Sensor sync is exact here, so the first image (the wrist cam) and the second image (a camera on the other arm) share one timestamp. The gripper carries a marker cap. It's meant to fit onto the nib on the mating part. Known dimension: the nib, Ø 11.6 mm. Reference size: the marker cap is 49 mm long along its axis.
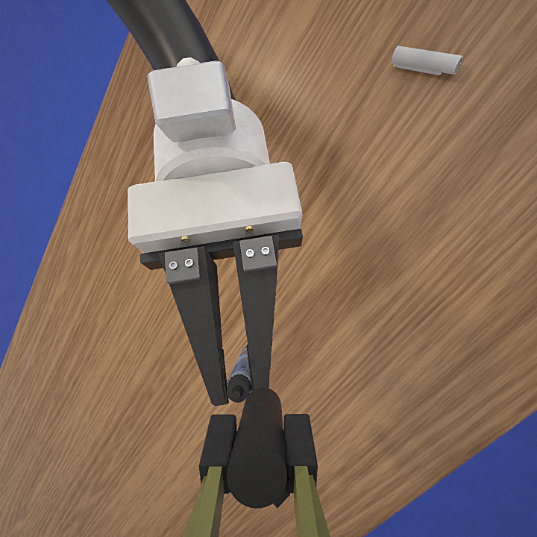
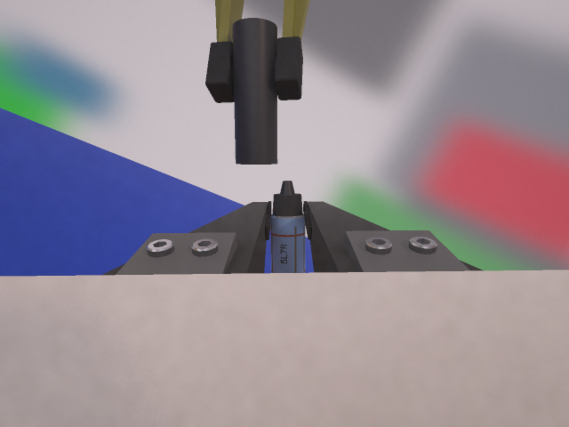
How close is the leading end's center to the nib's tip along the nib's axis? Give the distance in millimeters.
6 mm
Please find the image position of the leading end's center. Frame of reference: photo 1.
(262, 406)
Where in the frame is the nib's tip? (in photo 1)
(236, 394)
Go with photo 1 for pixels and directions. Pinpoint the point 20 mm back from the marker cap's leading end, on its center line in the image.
(261, 426)
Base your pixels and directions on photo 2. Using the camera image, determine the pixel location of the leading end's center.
(256, 164)
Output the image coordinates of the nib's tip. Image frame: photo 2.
(287, 180)
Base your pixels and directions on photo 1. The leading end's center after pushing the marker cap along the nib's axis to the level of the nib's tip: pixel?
(263, 400)
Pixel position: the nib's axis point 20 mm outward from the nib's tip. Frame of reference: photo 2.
(286, 125)
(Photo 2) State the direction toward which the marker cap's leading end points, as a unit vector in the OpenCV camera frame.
[0.00, 0.99, 0.15]
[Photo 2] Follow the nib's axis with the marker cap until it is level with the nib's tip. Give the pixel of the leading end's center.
(257, 180)
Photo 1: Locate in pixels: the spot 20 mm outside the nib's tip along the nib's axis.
(230, 412)
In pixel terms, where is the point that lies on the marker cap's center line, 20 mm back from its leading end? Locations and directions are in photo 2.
(255, 110)
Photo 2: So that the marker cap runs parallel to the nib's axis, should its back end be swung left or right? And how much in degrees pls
Left, 0.6°
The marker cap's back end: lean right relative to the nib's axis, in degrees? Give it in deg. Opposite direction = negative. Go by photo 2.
0.6
